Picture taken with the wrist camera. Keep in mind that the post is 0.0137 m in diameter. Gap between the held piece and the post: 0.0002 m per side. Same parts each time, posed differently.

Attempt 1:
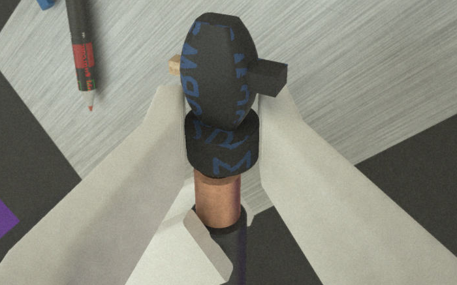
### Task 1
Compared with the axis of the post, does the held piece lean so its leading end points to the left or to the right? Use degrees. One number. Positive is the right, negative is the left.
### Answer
1
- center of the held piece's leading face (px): x=222, y=152

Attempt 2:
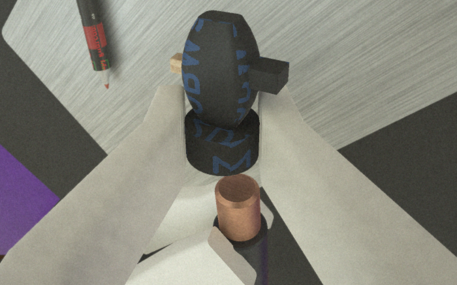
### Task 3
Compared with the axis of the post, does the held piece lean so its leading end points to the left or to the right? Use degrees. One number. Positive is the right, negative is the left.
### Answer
-4
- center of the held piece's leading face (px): x=221, y=153

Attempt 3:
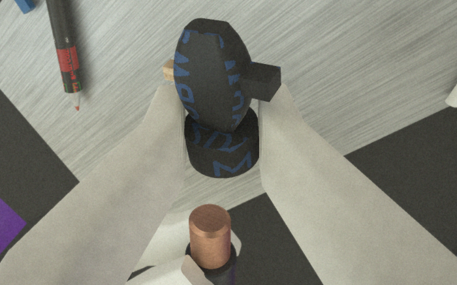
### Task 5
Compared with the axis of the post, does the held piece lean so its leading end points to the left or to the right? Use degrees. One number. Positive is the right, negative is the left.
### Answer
6
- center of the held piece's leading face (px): x=224, y=152

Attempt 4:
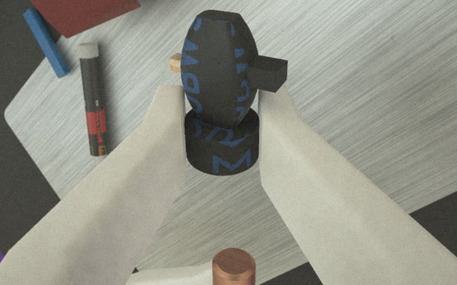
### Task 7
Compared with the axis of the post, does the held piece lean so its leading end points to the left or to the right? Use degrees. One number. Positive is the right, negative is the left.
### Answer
1
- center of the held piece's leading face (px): x=222, y=153
